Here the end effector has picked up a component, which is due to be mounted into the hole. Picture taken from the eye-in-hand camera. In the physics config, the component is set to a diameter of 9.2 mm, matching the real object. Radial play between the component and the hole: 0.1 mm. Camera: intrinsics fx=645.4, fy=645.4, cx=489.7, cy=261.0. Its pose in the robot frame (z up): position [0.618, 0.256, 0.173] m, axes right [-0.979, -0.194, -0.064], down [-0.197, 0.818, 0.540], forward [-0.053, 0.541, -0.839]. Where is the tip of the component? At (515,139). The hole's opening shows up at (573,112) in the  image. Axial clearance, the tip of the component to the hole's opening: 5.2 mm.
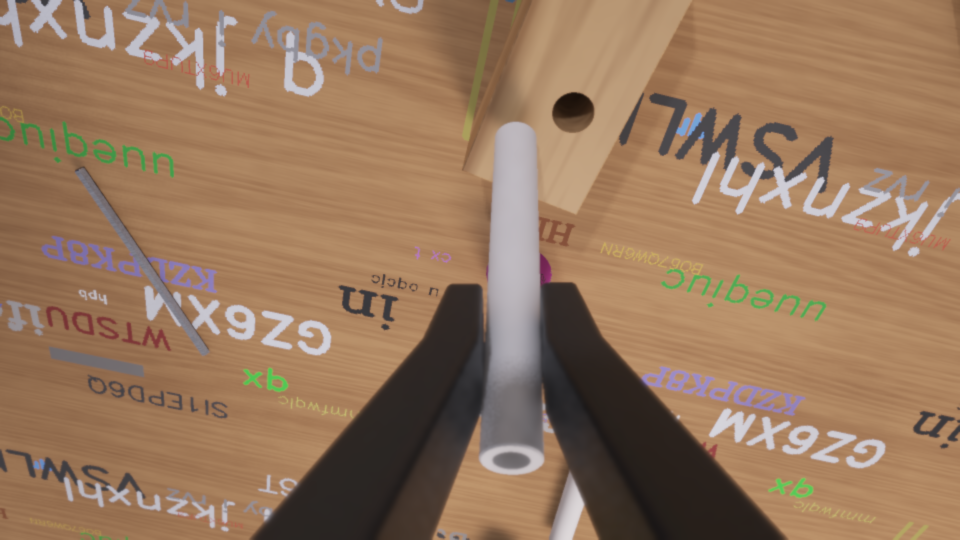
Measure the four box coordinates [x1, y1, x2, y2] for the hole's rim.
[551, 92, 594, 133]

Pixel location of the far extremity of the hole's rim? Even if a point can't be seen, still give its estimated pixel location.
(573,133)

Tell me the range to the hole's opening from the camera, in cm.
14.9 cm

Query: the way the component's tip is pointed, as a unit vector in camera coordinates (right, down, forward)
[0.03, -0.73, 0.69]

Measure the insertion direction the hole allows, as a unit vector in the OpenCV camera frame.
[0.06, -0.54, 0.84]

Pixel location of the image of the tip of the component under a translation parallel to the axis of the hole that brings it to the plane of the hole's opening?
(516,130)

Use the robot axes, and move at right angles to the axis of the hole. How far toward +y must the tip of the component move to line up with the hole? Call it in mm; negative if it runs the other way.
-6.9

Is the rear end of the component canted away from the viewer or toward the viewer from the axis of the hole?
Away

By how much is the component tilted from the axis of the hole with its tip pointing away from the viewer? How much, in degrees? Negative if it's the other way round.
-14.0

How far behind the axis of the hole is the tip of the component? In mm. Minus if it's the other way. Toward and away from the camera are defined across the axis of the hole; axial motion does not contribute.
3.7

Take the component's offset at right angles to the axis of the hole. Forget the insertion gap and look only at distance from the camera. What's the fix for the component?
Move it toward the camera.

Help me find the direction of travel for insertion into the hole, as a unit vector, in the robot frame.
[0.00, 0.00, -1.00]

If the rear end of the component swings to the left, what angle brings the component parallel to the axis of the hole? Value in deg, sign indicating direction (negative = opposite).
0.7

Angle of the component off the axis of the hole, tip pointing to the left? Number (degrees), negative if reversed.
0.7

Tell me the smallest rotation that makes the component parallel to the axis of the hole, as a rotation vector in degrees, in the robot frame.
[13, 4, 0]

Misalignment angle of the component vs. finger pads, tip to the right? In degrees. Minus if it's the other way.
1.3

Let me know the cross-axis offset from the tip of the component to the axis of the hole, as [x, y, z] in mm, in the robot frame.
[-11.5, -6.9, 0.0]

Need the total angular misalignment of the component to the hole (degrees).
14.0°
